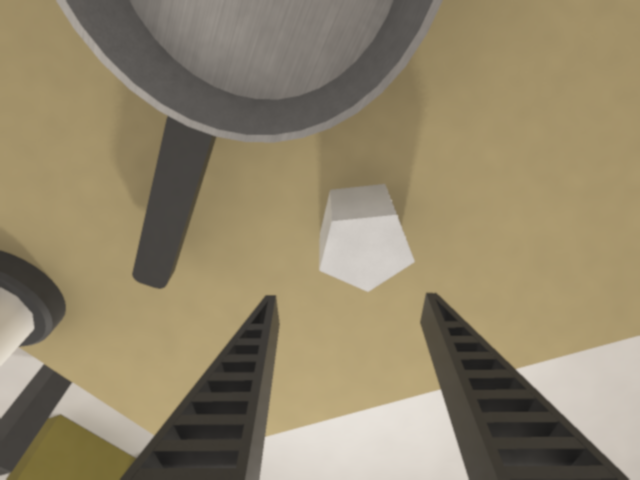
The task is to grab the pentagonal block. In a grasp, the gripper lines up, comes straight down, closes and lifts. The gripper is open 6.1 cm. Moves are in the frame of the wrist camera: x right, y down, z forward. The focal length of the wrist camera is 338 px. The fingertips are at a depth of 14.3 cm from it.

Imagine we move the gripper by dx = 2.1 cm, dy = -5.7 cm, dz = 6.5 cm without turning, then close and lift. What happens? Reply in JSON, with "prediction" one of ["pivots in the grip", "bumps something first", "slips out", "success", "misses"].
{"prediction": "success"}

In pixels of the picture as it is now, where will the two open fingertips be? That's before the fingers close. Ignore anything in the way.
(324, 195) and (424, 193)

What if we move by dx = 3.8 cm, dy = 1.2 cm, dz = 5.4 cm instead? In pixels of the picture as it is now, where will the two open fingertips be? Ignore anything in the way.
(354, 310) and (459, 309)

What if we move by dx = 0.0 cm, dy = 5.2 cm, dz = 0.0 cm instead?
(278, 433) and (422, 432)

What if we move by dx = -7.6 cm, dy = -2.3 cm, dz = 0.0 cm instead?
(99, 255) and (242, 252)

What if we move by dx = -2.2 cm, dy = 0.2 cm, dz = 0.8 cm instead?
(231, 310) and (367, 308)
